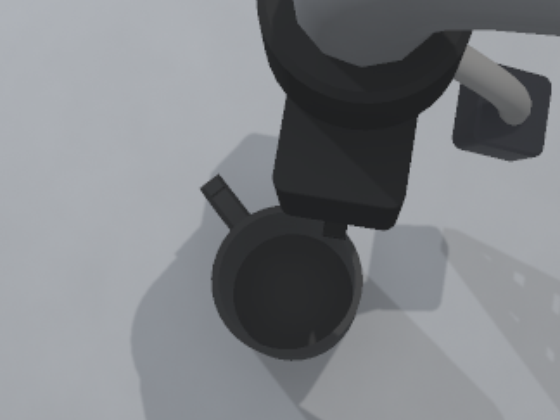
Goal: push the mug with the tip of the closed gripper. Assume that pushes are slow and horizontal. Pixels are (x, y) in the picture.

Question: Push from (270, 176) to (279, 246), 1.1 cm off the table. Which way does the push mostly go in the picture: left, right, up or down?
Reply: down

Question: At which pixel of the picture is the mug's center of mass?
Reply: (283, 278)

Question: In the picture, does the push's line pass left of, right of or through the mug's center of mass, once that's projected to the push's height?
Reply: Through it

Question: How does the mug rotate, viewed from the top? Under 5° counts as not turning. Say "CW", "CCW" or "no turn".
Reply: no turn
